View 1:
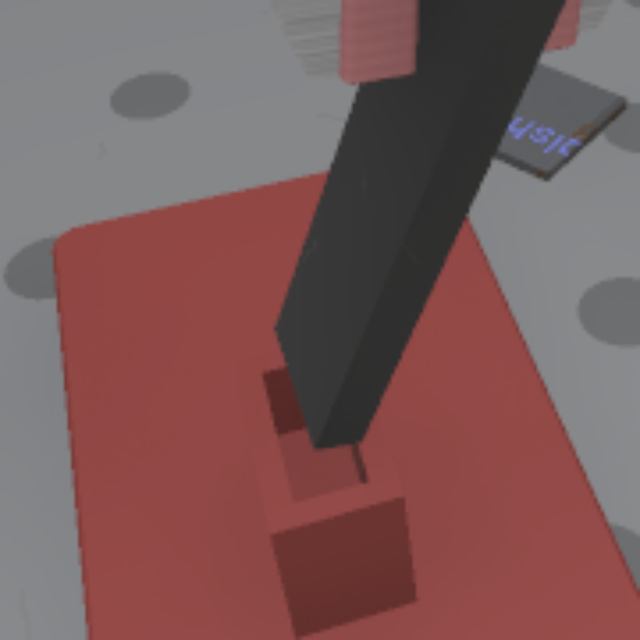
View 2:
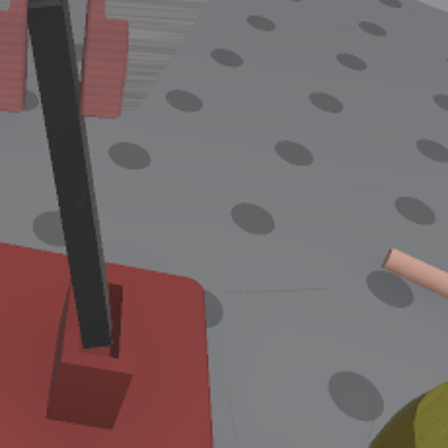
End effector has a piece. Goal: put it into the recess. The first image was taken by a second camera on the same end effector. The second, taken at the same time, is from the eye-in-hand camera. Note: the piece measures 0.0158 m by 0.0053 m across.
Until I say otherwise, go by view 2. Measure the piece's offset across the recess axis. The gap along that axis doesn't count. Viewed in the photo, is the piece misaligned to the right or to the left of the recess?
Left
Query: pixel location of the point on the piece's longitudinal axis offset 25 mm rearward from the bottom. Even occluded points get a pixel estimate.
(80, 212)
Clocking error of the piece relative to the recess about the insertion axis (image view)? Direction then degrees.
CCW 5 deg
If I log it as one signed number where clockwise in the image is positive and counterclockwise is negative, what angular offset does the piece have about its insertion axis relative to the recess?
-5°
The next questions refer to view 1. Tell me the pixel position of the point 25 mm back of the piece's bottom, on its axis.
(376, 237)
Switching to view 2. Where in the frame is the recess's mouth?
(101, 316)
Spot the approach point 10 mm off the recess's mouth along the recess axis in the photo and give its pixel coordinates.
(112, 283)
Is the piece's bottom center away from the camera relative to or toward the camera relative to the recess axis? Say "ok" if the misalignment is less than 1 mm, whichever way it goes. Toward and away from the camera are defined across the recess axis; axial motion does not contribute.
toward
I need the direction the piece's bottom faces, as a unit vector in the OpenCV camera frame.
[0.11, 0.87, 0.48]
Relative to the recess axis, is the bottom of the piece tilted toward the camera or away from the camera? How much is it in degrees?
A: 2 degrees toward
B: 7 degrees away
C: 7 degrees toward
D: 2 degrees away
C
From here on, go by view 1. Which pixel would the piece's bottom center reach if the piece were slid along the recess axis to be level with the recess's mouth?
(317, 400)
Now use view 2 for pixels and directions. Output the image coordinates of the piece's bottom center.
(97, 321)
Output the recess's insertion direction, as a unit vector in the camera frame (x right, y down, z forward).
[-0.20, 0.75, 0.63]
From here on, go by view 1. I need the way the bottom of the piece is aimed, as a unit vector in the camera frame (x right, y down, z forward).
[-0.35, 0.68, 0.64]
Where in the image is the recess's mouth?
(313, 425)
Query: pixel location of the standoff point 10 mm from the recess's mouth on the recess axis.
(301, 362)
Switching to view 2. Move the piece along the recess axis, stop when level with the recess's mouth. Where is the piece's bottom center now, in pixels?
(95, 328)
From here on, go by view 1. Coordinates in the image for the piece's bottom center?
(315, 388)
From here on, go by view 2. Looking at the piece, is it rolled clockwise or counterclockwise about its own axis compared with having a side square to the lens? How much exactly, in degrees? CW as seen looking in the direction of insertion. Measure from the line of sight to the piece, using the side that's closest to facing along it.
5 degrees clockwise
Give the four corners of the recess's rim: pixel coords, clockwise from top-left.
(86, 278), (123, 285), (118, 358), (78, 351)
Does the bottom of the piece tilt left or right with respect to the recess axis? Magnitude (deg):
20 degrees right
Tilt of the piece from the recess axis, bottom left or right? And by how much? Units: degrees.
20 degrees right
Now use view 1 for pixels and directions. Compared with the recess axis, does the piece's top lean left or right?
right
